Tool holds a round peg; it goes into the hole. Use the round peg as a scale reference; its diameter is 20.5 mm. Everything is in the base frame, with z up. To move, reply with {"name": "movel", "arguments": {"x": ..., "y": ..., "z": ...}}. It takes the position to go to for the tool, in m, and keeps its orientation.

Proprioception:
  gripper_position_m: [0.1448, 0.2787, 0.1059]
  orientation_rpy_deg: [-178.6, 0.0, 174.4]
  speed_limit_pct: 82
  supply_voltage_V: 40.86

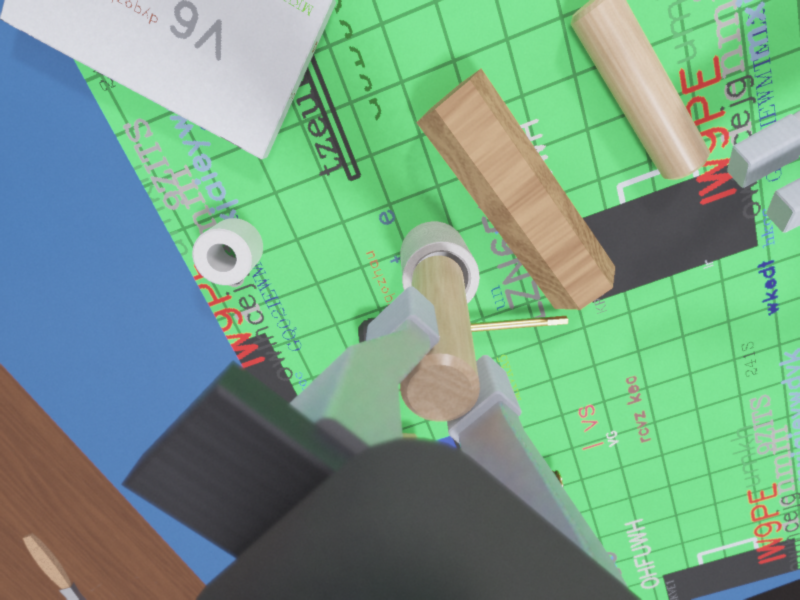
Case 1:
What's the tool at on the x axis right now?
0.1448 m
